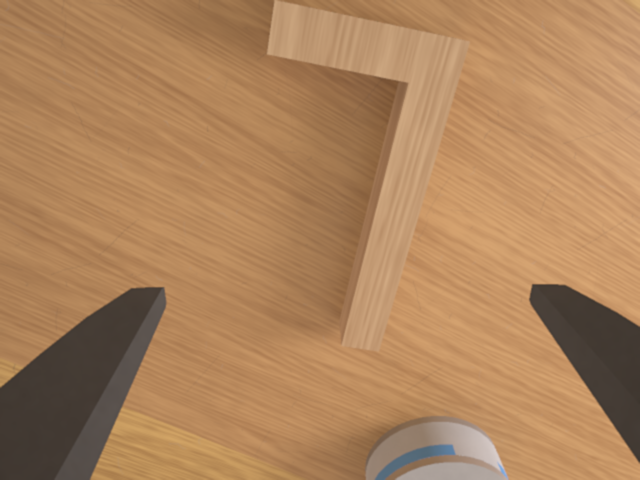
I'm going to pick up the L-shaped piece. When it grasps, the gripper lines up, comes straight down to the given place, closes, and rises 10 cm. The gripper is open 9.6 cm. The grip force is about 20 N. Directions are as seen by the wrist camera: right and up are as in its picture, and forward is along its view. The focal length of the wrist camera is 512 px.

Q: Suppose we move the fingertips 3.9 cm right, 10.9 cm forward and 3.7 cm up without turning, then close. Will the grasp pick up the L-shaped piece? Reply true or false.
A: true
